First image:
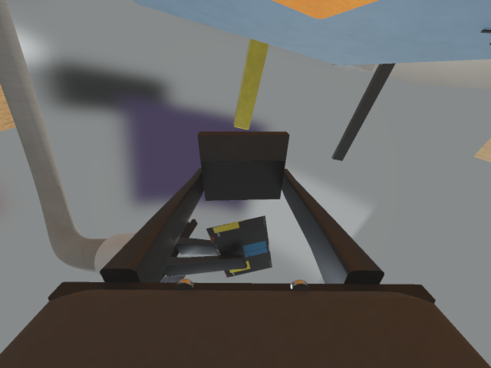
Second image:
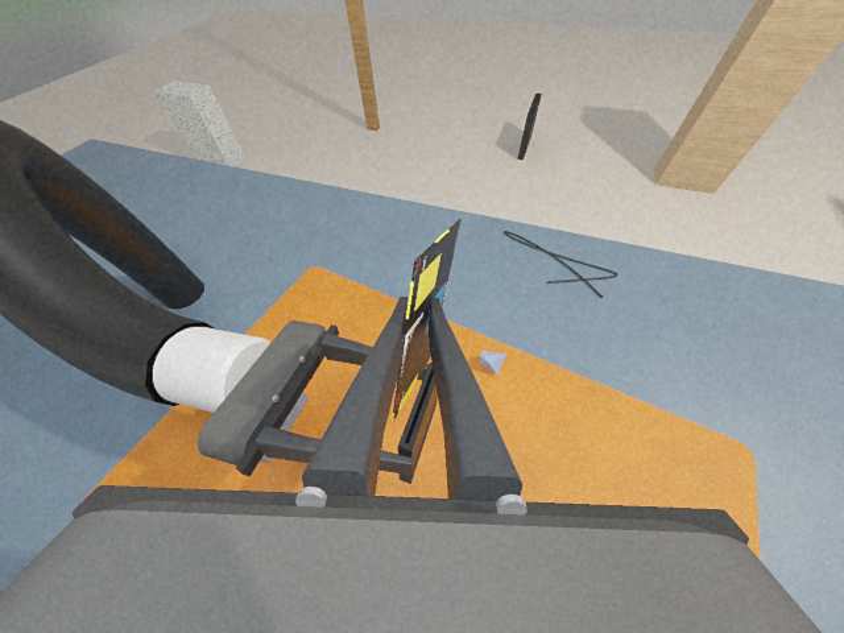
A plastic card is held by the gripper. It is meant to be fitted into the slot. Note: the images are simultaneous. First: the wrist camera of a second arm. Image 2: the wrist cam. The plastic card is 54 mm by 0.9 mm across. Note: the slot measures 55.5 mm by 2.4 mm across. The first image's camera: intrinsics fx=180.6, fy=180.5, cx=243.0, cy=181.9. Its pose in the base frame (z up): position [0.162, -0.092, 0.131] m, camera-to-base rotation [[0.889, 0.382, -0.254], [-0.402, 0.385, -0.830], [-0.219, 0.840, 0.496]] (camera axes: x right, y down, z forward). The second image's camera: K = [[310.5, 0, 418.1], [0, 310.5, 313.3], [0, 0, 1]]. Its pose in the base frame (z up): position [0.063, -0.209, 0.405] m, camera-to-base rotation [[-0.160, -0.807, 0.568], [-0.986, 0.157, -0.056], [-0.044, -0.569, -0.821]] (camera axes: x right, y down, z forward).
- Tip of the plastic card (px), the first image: (235, 222)
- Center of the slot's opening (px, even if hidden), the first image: (242, 197)
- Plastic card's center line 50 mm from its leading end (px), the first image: (244, 254)
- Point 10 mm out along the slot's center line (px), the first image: (242, 206)
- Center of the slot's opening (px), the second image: (421, 400)
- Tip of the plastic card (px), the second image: (413, 384)
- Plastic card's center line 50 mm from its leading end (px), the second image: (427, 310)
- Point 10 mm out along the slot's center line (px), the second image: (422, 392)
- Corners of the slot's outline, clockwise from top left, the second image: (432, 365), (436, 366), (408, 443), (404, 442)
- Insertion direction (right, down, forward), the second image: [-0.03, 0.72, 0.69]
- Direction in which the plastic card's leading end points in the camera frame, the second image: [-0.14, 0.81, 0.57]
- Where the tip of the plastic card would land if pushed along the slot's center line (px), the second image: (413, 407)
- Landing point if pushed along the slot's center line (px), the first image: (235, 200)

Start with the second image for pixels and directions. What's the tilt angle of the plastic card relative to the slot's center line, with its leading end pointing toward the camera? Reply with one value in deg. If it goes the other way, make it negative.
9.0

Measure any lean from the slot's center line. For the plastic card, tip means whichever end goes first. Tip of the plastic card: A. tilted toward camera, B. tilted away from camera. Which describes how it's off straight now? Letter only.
A

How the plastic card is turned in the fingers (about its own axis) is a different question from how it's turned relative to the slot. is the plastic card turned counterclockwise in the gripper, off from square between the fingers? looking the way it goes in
no

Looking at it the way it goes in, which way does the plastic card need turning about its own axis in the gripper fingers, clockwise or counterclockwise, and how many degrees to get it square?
21.0° counterclockwise

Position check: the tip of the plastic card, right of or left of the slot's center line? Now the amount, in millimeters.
Left, 5.0 mm

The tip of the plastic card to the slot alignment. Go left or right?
Right

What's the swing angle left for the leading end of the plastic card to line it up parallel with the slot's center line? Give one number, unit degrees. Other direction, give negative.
-6.0

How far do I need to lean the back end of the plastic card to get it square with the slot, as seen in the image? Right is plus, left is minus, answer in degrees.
-6.0°

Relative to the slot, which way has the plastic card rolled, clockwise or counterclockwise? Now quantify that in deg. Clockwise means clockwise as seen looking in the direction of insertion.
Clockwise, 4.6 deg

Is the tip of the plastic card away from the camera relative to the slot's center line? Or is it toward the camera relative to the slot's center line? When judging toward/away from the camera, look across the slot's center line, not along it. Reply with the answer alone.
Toward

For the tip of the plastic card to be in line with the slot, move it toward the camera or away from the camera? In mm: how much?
Away, 5.1 mm
